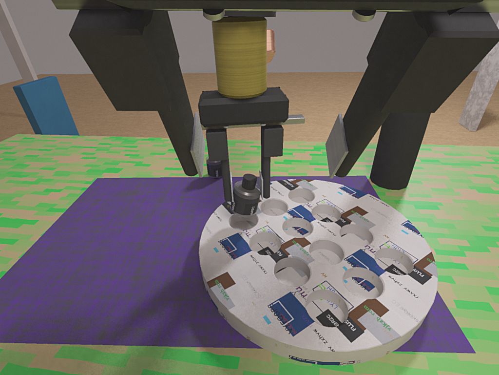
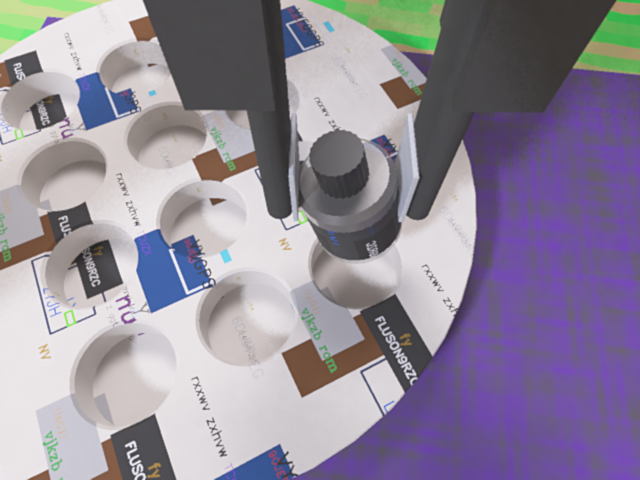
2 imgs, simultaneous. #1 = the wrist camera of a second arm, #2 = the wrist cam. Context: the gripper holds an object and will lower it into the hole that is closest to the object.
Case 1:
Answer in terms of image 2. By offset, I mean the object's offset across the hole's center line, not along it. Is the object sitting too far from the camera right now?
Yes
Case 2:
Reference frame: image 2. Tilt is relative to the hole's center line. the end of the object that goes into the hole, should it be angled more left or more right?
left
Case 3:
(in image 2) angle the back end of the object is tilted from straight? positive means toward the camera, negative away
+3°
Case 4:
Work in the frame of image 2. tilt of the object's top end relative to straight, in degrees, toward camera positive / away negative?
+3°
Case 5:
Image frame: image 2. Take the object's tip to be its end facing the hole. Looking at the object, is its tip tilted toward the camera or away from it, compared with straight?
away
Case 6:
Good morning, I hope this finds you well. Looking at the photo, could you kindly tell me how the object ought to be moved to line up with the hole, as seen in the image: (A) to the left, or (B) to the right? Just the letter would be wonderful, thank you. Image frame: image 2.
B
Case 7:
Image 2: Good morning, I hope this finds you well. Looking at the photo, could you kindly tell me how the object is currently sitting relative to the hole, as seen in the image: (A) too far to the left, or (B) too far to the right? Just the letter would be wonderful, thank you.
A
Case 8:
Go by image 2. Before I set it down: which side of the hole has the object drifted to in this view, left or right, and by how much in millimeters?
Left, 1.4 millimeters
